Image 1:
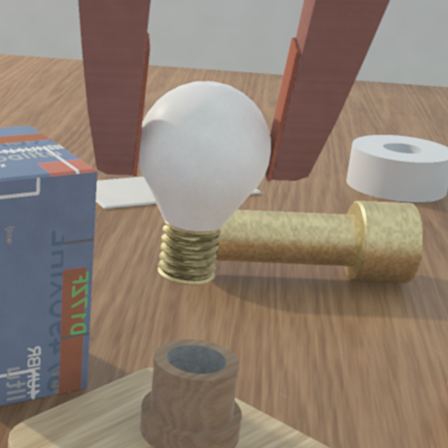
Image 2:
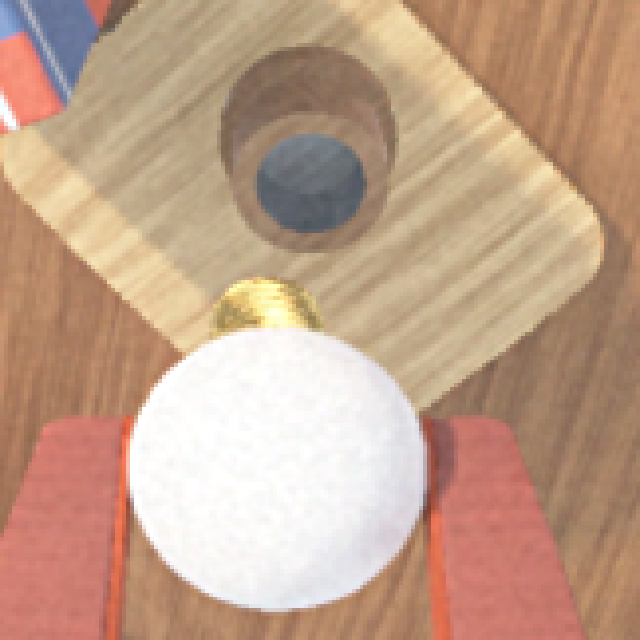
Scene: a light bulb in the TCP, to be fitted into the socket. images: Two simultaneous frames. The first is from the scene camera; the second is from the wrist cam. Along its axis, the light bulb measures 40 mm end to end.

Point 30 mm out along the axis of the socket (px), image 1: (209, 233)
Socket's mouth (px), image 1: (196, 359)
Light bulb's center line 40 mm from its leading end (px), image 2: (285, 557)
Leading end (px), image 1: (185, 274)
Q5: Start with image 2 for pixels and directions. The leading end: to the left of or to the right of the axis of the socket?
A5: Left
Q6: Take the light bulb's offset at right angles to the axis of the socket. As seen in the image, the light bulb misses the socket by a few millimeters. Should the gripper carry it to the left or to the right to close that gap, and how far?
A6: To the right, 5.1 mm
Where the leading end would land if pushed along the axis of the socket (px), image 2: (268, 228)
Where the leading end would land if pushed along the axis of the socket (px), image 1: (176, 371)
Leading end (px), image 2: (266, 322)
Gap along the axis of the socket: 23.0 mm
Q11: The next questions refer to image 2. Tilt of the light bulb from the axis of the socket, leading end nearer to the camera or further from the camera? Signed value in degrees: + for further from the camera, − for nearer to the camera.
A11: 0
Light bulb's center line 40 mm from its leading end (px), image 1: (212, 83)
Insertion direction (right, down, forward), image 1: [-0.03, 0.92, 0.39]
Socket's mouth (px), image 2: (310, 184)
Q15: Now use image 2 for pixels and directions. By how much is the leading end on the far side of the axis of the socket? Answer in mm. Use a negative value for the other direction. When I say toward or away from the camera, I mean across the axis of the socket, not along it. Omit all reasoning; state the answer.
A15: +5.9
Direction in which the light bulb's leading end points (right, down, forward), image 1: [-0.07, 0.92, 0.38]
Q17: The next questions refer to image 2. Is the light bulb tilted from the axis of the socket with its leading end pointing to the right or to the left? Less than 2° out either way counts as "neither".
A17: Left
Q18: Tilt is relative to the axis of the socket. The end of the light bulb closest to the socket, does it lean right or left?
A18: It leans left.
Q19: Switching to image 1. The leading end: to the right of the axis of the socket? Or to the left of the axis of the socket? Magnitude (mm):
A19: Left, 4.0 mm
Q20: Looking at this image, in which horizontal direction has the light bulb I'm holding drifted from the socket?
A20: To the left.
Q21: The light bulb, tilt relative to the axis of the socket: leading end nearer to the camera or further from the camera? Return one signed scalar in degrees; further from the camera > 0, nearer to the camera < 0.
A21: -1
